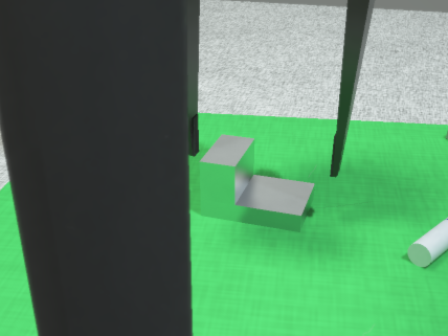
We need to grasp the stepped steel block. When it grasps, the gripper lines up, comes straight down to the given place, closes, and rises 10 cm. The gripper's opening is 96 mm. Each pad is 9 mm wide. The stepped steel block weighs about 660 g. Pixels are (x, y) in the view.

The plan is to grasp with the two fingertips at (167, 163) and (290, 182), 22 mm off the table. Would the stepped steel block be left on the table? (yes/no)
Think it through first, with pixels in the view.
Way in: clear.
The fingers overlap it by 22 mm from their tips.
Width at the pads: 25 mm
Once gripped, the pads press on it head-on.
Weight: about 660 g
Center of mass: (245, 185), 15 mm horizontally from the middle of where it's gripped
The pads can hold that.
Answer: no
